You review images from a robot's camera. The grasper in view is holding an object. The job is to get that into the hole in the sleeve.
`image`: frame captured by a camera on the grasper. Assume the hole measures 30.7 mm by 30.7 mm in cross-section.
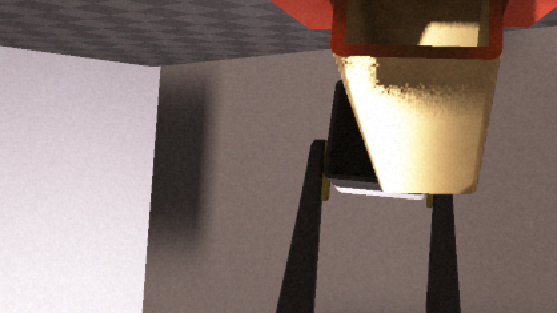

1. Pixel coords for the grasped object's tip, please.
(430, 146)
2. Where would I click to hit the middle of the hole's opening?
(380, 132)
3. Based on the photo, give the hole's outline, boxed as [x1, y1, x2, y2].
[327, 83, 430, 182]
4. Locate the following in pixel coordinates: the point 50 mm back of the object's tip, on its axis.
(426, 94)
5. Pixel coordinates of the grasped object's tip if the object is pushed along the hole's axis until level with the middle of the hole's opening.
(430, 153)
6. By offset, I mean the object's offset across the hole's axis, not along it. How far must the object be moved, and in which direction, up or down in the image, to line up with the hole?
7.0 mm up
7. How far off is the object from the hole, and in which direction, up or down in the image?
7.0 mm down
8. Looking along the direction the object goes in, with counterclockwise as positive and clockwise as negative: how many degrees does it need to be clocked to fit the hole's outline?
-4°
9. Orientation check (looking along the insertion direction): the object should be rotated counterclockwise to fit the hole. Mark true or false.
False
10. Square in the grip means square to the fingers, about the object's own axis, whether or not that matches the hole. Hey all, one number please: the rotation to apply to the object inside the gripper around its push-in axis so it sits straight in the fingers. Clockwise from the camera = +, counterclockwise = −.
-3°
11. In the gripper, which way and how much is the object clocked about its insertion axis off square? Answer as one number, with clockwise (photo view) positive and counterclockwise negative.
3°
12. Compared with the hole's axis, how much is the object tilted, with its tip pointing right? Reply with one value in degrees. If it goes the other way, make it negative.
1
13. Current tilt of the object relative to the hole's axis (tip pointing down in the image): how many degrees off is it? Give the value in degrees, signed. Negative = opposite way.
5
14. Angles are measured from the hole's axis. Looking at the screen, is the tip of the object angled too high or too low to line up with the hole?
Too low
